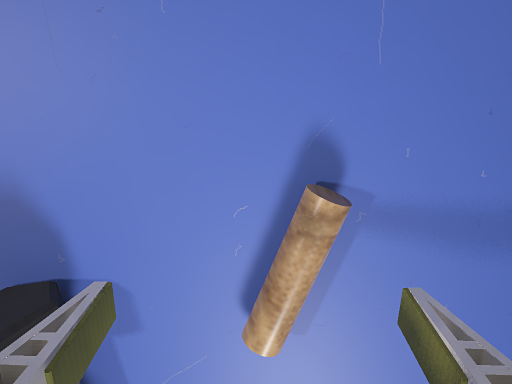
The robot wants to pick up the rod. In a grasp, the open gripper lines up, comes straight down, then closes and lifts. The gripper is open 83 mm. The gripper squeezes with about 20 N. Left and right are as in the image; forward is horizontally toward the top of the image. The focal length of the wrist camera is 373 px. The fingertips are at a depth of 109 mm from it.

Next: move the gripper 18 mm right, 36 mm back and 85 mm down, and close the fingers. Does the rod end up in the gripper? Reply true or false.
true
